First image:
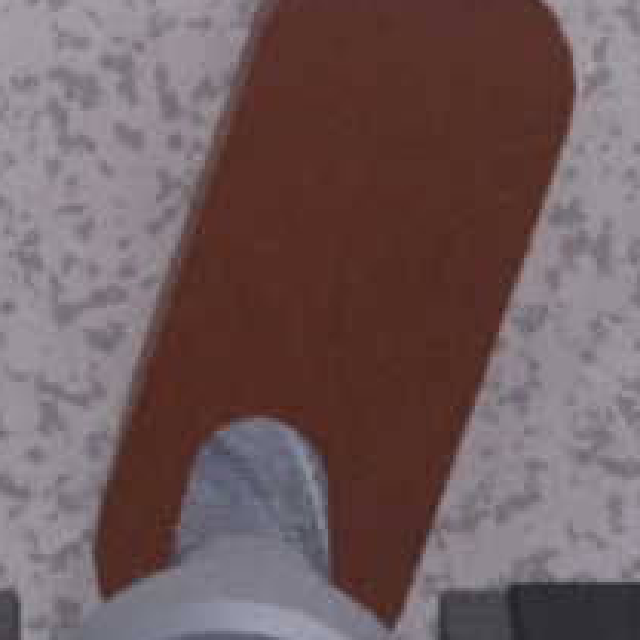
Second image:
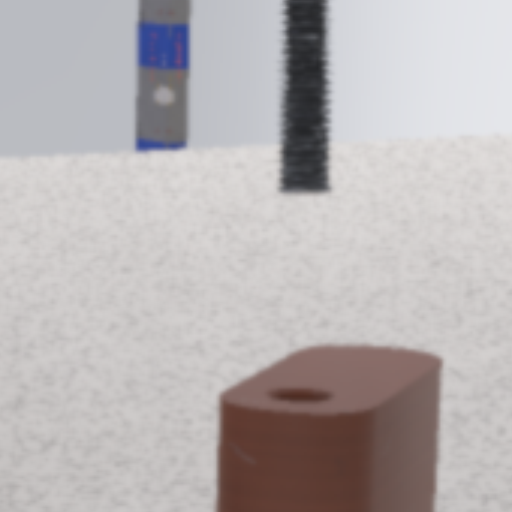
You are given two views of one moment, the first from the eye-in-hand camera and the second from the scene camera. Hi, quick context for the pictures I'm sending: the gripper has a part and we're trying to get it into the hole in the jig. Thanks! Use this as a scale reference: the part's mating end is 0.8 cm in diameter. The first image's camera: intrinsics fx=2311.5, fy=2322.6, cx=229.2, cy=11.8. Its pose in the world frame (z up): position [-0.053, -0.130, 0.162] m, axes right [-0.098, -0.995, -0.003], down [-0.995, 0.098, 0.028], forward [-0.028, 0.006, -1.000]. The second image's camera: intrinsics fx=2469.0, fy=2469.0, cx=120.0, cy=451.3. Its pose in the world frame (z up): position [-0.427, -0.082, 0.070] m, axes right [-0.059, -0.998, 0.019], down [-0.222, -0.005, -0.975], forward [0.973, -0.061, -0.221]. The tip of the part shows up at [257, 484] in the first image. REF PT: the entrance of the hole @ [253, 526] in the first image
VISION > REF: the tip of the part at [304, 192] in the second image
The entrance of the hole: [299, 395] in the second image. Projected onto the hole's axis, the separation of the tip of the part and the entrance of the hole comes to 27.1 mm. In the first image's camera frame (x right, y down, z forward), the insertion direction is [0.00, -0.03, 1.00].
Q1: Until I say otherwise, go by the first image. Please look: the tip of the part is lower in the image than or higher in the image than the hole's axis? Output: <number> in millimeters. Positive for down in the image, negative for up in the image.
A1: -9.2

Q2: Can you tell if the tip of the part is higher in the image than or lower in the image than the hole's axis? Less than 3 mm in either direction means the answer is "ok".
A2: Higher

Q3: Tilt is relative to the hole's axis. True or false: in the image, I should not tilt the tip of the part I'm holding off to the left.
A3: False
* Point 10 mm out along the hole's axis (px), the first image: [254, 564]
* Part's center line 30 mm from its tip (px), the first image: [244, 625]
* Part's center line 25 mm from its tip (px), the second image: [305, 10]
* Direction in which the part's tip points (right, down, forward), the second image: [0.01, 0.98, 0.20]
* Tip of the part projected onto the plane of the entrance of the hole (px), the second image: [298, 382]
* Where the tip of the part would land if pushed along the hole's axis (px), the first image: [253, 394]
